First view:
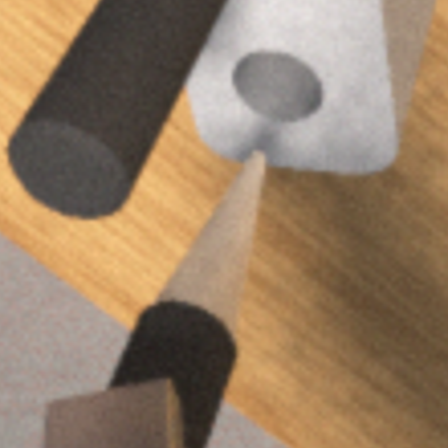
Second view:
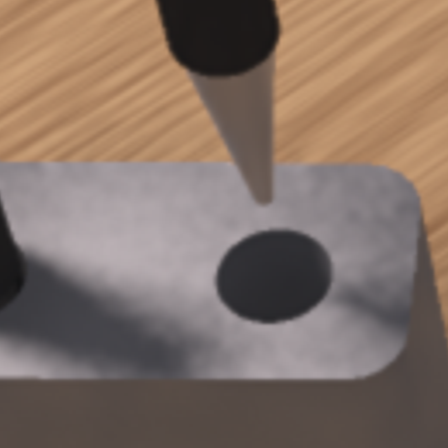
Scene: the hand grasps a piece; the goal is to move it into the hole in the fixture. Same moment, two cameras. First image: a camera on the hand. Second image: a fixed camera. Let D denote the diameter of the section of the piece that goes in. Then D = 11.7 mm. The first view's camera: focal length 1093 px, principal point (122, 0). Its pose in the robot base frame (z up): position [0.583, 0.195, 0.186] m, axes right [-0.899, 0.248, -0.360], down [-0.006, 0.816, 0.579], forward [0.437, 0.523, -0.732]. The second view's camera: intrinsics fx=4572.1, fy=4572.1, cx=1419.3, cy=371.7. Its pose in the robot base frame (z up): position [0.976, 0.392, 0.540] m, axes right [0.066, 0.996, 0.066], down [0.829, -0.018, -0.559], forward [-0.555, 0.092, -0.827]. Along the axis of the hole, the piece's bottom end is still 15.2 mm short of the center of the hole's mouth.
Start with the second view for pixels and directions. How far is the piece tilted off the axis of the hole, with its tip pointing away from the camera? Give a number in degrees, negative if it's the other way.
0

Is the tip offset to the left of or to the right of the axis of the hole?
right

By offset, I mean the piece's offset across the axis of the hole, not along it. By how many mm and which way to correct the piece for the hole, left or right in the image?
1.0 mm left

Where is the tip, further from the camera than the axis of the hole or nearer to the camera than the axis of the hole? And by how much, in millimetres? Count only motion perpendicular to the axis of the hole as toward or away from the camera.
further, 0.8 mm
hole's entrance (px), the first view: (277, 86)
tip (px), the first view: (258, 156)
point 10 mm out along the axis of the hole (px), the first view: (260, 129)
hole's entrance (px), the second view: (274, 276)
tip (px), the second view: (263, 198)
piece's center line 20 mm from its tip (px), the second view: (239, 100)
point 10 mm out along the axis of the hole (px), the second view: (263, 229)
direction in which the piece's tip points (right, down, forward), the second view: [-0.07, 0.56, 0.83]
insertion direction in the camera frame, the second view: [-0.07, 0.56, 0.83]
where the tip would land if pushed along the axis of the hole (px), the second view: (280, 269)
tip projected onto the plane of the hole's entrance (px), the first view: (284, 90)

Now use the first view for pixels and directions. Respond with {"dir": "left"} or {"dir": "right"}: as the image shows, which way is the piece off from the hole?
{"dir": "right"}

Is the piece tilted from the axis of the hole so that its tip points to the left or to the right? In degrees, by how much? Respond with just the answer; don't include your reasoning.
0 deg

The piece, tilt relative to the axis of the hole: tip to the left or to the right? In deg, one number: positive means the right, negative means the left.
0
